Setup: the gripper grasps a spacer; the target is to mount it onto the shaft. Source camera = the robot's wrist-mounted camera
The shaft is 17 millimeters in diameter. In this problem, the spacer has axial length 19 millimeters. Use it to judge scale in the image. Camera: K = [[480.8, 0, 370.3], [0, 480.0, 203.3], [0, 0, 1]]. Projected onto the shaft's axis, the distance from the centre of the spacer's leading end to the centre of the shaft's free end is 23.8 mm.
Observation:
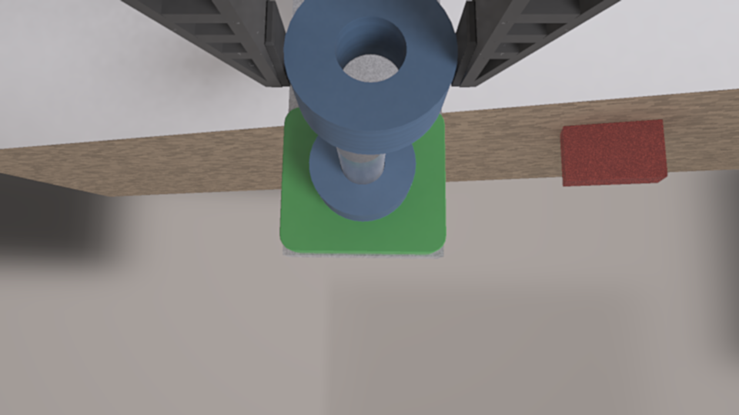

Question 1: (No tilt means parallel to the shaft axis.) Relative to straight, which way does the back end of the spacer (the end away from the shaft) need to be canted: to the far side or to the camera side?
Camera side
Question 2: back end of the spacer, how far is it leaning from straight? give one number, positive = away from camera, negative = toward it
+3°
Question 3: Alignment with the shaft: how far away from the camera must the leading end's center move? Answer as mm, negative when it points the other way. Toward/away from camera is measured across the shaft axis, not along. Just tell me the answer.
-8
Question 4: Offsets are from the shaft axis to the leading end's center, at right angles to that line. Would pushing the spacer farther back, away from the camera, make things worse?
Yes
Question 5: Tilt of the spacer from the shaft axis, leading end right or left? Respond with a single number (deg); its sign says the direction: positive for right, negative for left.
0
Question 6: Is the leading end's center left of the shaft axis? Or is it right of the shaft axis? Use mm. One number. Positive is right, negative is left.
3
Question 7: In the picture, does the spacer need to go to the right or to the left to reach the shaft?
It needs to go to the left.
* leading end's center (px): x=370, y=83
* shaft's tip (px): x=360, y=137
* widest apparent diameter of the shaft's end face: 52 px
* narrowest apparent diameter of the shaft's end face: 50 px
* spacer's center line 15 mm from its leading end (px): x=370, y=56
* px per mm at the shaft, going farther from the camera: 3.0
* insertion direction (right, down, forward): [0.00, 0.16, 0.99]
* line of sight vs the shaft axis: 17°
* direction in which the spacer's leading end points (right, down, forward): [0.00, 0.20, 0.98]
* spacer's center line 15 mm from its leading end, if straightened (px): x=370, y=58
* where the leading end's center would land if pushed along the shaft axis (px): x=370, y=112
